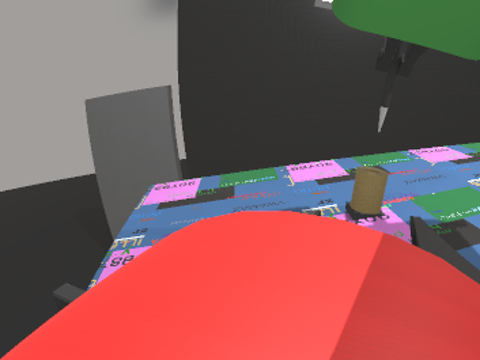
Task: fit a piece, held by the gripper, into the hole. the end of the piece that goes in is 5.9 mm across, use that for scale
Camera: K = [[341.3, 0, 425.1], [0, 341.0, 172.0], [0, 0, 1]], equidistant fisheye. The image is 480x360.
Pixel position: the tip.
(378, 132)
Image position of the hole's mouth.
(372, 170)
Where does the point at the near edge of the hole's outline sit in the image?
(372, 172)
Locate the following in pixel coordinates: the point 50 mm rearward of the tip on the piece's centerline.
(393, 68)
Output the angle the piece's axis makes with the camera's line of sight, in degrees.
84°
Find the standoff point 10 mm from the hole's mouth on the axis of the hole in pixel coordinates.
(375, 158)
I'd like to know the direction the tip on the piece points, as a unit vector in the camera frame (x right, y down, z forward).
[-0.23, 0.96, 0.19]
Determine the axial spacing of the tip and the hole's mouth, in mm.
31.4 mm
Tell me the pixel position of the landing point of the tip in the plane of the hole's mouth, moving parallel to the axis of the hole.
(370, 171)
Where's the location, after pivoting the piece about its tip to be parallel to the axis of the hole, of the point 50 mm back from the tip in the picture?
(393, 68)
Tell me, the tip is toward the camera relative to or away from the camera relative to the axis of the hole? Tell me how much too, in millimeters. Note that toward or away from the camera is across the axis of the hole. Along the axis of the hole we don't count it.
Can't tell exactly from this view: somewhere between 19.0 mm toward and 2.0 mm away. A closer look or another angle would help.
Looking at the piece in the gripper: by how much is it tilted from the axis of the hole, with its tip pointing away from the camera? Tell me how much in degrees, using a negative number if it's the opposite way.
0
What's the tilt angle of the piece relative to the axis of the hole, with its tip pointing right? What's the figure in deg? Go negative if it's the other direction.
0
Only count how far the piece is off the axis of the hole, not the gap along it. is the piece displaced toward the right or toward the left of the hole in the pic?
toward the left
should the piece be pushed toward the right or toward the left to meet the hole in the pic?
toward the right
